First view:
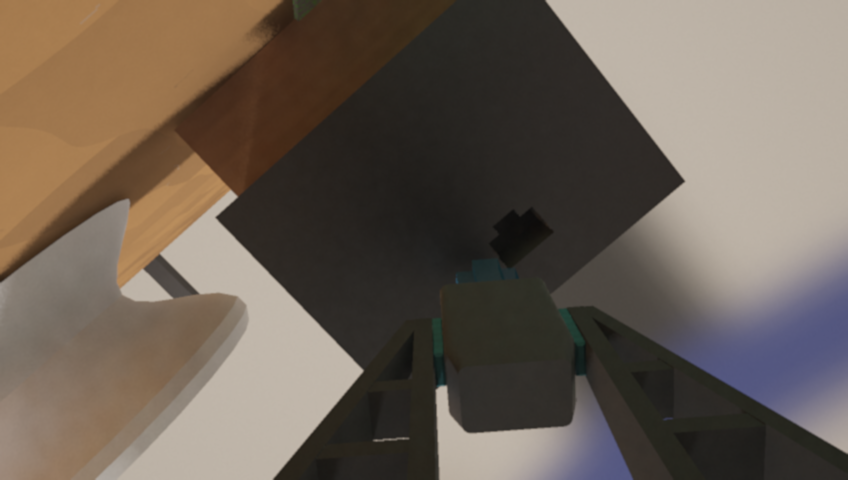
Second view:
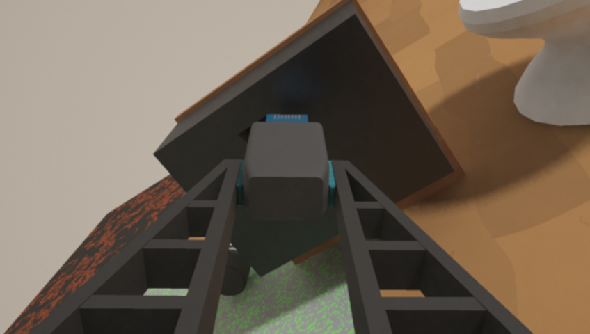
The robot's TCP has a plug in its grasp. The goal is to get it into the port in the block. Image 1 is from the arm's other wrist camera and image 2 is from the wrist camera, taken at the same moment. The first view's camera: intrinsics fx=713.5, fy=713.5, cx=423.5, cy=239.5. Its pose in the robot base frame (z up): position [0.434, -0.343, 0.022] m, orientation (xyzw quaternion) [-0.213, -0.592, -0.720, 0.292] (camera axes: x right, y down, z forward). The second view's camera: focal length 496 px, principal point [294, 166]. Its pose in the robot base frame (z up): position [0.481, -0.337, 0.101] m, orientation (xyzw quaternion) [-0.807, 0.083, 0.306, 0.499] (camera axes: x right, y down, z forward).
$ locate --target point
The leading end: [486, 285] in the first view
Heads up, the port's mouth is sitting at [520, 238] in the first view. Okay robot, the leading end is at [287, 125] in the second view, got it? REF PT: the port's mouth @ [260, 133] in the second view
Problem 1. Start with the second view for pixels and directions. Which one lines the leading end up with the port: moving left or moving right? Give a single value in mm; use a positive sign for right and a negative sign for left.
-7.1

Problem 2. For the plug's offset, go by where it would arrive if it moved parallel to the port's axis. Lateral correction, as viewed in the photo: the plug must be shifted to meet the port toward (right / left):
Left

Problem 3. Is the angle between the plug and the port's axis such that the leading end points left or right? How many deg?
3.5 degrees left

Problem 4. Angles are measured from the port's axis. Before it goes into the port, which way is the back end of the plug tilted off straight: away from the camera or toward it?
The back end is tilted 3.1° toward the camera.

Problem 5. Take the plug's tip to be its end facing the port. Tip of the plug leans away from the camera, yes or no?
Yes

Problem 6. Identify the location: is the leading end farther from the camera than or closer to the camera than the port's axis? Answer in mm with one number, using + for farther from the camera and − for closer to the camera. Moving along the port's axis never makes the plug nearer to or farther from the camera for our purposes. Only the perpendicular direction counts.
-8.8

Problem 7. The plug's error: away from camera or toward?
Toward the camera.

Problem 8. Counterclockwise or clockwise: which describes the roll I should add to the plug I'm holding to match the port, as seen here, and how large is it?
Counterclockwise, 36.1°.

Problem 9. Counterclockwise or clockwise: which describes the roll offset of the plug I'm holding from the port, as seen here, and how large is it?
Clockwise, 36.1°.
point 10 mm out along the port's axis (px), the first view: [531, 249]
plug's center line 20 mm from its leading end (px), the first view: [496, 322]
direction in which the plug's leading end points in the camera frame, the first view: [0.00, -0.26, 0.97]
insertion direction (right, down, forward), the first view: [-0.07, -0.22, 0.97]
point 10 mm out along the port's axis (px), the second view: [255, 145]
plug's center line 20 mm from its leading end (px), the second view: [286, 150]
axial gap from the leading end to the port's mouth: 9.5 mm
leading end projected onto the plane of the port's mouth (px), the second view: [289, 114]
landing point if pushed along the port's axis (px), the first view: [479, 272]
